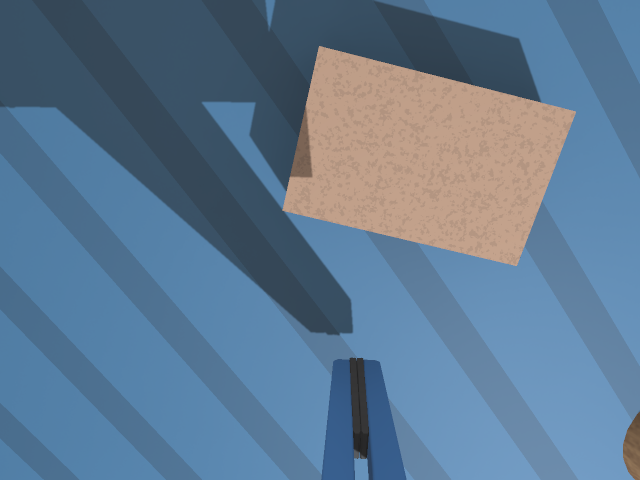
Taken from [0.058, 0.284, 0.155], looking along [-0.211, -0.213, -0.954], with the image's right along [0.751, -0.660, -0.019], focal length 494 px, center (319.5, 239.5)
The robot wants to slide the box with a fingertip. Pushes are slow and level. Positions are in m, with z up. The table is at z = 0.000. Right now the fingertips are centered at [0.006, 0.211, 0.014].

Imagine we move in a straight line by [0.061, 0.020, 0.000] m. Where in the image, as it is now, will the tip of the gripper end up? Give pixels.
[473, 204]

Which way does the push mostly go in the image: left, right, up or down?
up

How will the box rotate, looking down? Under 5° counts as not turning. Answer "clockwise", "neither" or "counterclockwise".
counterclockwise

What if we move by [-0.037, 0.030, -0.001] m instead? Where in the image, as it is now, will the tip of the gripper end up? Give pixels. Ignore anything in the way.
[209, 372]

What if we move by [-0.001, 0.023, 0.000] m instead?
[307, 322]

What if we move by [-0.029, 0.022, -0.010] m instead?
[249, 360]
